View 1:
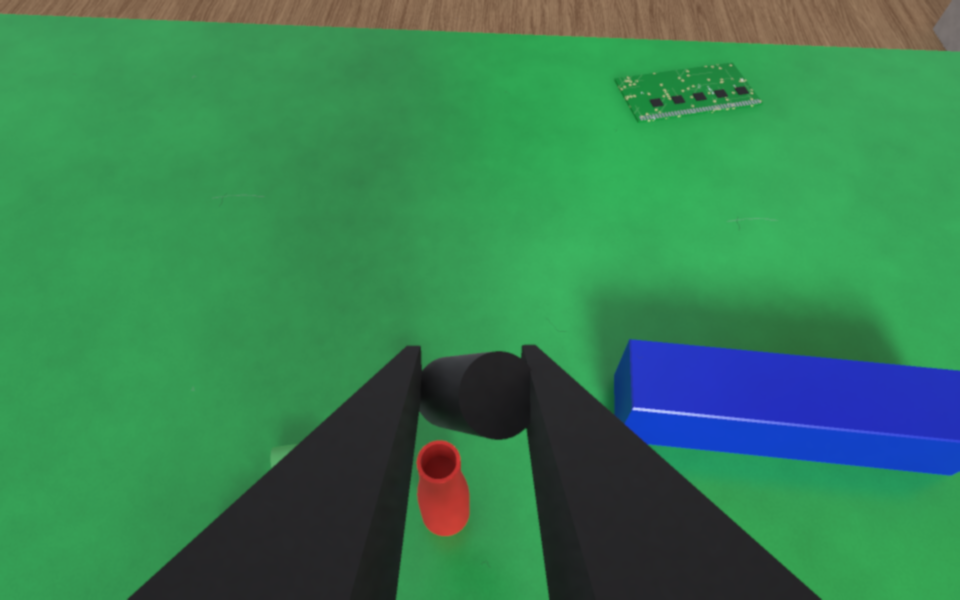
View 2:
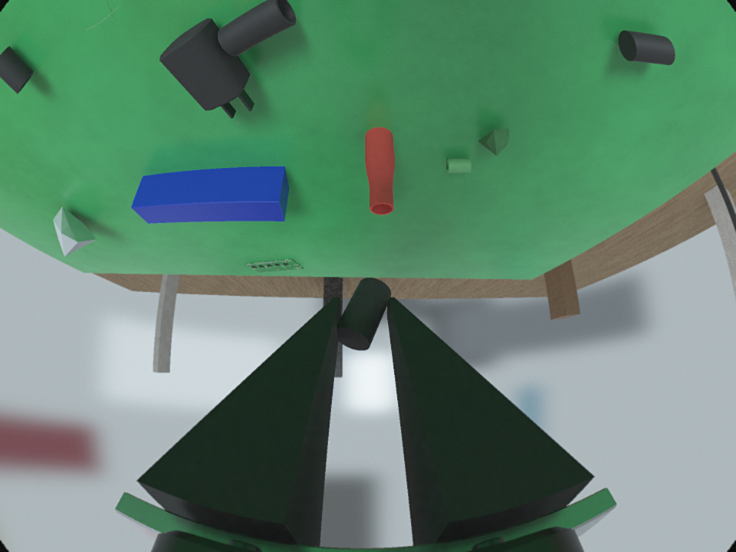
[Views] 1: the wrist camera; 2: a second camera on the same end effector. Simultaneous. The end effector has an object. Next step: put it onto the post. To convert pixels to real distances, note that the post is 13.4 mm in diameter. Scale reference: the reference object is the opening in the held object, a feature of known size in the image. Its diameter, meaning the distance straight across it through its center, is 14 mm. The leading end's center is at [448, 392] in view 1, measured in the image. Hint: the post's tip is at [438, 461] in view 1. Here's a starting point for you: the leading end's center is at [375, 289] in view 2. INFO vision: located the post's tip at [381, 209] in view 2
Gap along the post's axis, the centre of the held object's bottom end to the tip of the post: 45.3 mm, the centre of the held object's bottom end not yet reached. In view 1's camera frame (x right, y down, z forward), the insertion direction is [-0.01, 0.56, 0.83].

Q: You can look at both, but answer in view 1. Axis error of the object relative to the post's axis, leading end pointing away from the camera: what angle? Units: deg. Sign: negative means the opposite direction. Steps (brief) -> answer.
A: Leading end at [448, 392]
30 mm back along its center line: [498, 394]
If it were straight, that would be at [443, 328]
The difference has a component of 61.1 px nearer to the camera
At about 4.44 px/mm, that's 61.1 / 4.44 = 13.8 mm
Its rear end leans asin(13.8 / 30) = 27° that way, so its leading end points further from the camera
Final answer: +27
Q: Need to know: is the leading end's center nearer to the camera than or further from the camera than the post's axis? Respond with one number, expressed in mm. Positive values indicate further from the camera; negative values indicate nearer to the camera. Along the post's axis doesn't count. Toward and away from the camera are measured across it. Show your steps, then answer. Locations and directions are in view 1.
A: View 1: leading end at [448, 392], post at [438, 461]
View 2: leading end at [375, 289], post at [381, 209]
Let g be the gap along the axis, d the offset away from view 1's camera, and s the offset to the right in view 1
s ≈ 4.7 mm
In view 1 it looks 15.7 mm out along the axis: 0.33 g + 0.94 d - 0.04 s = 15.7
In view 2 it looks 39.6 mm out along the axis: 0.86 g + 0.51 d + 0.03 s = 39.6
Solving: g = 45.3 mm, d = 1.0 mm
Final answer: +1.0
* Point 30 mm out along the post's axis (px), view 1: [433, 422]
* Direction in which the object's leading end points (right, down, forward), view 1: [-0.37, 0.12, 0.92]
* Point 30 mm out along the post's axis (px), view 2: [383, 259]
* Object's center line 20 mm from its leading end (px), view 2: [360, 320]
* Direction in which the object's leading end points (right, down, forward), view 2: [0.35, -0.68, 0.65]
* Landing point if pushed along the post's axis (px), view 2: [373, 210]
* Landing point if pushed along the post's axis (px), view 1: [453, 456]
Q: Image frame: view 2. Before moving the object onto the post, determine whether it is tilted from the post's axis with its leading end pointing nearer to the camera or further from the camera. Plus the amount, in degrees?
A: 28 degrees further
